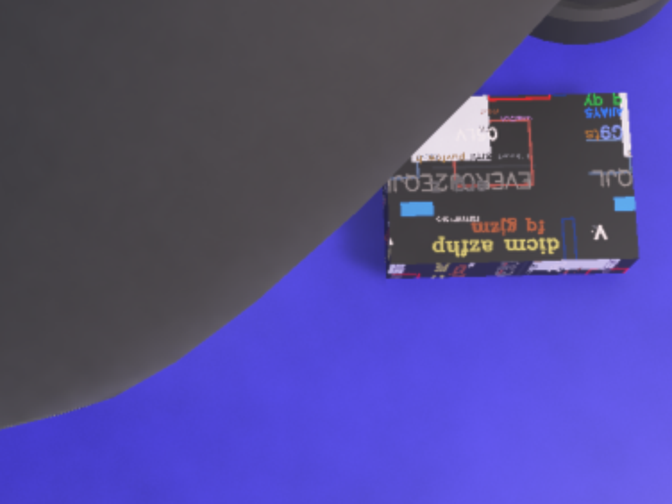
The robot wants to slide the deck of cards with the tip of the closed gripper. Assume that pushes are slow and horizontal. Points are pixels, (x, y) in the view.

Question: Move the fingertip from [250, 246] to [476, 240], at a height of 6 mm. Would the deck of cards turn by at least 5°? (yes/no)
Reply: yes
